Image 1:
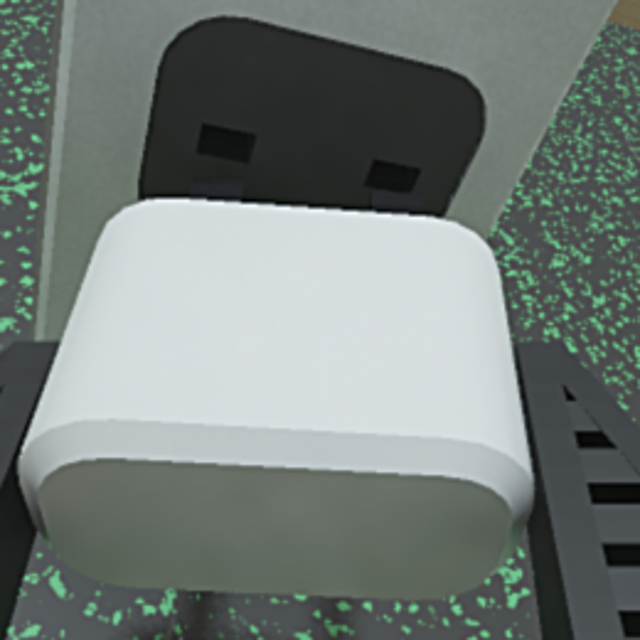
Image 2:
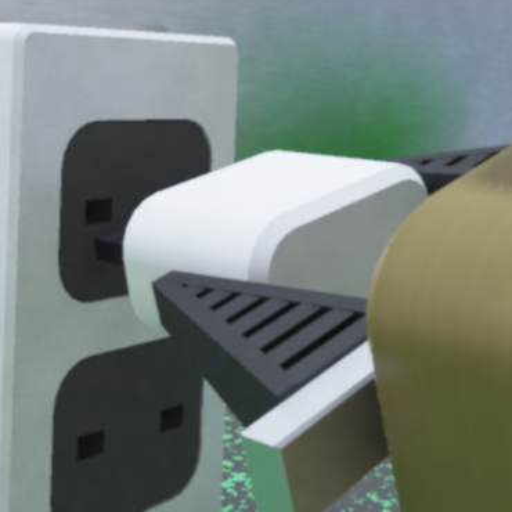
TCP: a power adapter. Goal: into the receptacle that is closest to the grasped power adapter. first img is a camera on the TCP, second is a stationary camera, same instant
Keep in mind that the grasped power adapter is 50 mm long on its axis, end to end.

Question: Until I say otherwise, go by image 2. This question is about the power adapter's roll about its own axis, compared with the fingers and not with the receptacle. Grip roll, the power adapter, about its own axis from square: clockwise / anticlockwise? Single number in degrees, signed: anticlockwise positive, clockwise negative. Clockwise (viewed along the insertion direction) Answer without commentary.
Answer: -5
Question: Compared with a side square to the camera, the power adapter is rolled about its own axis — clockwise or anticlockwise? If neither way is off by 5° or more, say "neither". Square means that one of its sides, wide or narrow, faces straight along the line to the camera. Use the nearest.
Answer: Anticlockwise
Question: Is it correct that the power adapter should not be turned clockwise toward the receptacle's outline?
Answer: No
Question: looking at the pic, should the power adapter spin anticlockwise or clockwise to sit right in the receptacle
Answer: clockwise
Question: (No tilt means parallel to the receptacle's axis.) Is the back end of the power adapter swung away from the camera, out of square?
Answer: No
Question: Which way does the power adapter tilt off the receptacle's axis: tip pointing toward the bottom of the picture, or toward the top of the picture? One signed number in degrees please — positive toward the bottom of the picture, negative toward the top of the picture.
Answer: -1
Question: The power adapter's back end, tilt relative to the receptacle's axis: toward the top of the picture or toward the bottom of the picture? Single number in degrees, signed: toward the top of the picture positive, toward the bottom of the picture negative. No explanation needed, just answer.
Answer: -1
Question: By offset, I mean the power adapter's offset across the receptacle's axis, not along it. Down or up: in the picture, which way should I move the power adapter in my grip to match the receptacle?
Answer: up
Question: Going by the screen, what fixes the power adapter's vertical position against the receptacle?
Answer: Bring it higher
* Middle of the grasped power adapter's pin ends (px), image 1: (308, 197)
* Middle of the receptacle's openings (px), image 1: (311, 161)
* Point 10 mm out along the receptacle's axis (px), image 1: (319, 210)
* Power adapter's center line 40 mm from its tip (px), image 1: (286, 446)
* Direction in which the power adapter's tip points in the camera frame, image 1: [0.00, -0.70, 0.71]
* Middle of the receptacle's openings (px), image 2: (140, 206)
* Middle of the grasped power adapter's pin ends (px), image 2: (154, 224)
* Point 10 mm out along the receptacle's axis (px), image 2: (181, 212)
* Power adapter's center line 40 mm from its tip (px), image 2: (312, 254)
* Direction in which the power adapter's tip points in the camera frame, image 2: [-0.71, -0.04, 0.70]
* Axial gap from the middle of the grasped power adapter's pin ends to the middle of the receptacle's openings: 3.6 mm
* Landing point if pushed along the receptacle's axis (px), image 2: (140, 222)
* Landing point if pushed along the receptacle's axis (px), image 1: (305, 179)
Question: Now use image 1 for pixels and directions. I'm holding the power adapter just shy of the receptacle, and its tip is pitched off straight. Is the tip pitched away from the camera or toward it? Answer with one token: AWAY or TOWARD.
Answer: AWAY
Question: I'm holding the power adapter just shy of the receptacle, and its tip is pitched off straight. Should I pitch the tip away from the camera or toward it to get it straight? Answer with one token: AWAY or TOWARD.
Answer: TOWARD
